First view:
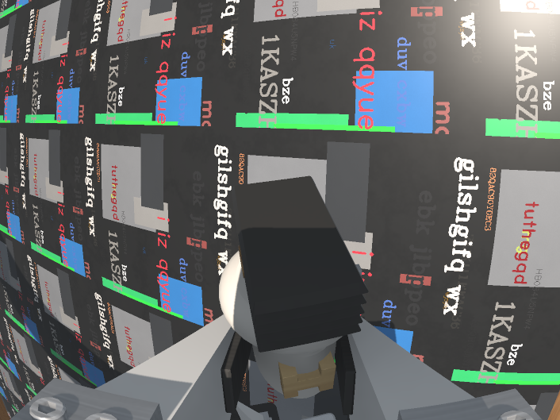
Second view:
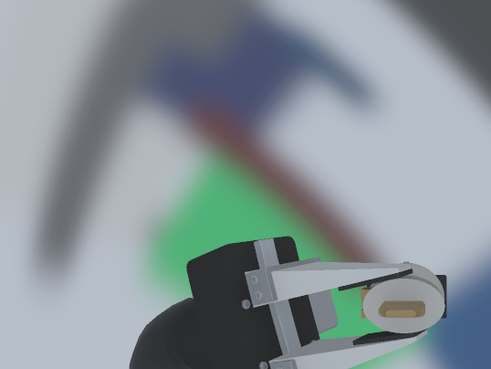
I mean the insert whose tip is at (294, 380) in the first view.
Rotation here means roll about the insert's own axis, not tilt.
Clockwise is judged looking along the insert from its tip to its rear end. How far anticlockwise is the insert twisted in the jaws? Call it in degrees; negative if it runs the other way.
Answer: -14
